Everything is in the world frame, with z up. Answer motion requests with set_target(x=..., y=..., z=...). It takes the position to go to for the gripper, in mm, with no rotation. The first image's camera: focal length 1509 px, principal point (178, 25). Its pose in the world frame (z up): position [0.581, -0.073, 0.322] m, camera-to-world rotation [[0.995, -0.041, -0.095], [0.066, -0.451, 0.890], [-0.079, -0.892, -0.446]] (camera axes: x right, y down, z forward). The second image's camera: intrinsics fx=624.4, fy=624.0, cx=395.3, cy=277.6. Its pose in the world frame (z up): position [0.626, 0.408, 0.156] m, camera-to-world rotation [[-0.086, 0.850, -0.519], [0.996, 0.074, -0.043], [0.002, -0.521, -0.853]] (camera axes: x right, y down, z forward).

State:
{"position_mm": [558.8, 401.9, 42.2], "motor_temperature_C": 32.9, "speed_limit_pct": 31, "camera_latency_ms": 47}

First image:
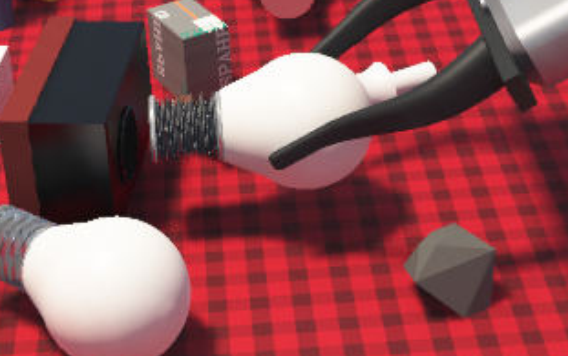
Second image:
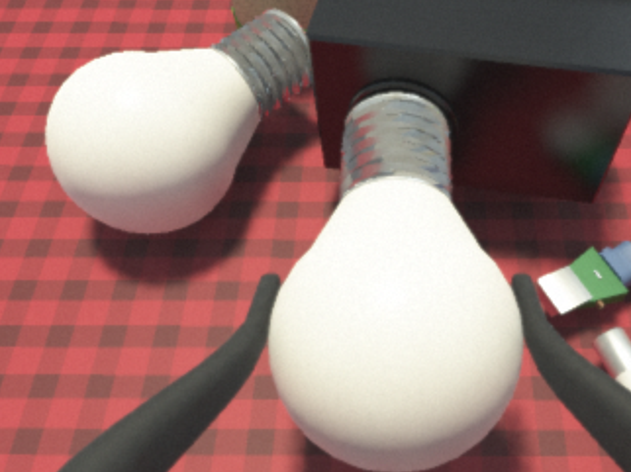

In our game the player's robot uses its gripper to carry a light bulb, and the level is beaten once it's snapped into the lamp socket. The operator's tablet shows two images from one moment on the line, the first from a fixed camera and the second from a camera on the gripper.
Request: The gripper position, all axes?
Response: [558.8, 401.9, 42.2]
